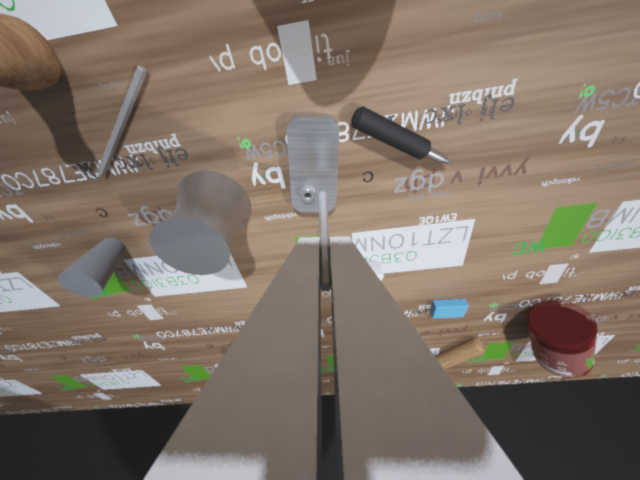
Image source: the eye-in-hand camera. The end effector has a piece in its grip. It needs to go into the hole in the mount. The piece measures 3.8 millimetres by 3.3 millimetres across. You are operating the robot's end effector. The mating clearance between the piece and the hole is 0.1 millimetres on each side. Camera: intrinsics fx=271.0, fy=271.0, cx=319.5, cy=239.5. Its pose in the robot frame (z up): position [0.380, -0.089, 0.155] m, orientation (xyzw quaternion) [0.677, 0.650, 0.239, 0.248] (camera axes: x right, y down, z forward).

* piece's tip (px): (322,194)
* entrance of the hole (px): (307,196)
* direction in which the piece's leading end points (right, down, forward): [-0.01, -0.57, 0.82]
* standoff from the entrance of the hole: 8 mm
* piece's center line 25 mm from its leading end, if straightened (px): (323,225)
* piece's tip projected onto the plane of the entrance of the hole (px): (322,186)
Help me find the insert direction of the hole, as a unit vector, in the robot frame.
[0.00, 0.00, -1.00]
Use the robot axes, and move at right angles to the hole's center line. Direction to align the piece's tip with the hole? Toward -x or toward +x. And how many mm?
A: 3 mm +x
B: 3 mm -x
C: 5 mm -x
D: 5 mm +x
D
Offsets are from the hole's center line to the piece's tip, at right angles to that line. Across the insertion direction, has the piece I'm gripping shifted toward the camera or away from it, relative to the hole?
It has shifted toward the camera.
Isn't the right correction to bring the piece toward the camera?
No
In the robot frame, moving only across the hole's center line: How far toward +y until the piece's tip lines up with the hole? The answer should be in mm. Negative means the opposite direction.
-8
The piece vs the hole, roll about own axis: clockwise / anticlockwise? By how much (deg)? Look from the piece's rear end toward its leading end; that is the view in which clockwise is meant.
Unclear from this view: probably between 29 deg clockwise and 8 deg anticlockwise. A closer look or another angle would help.
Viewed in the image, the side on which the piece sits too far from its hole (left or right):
Right
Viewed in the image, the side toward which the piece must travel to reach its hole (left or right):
Left
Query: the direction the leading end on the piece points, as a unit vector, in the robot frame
[0.10, -0.01, -1.00]
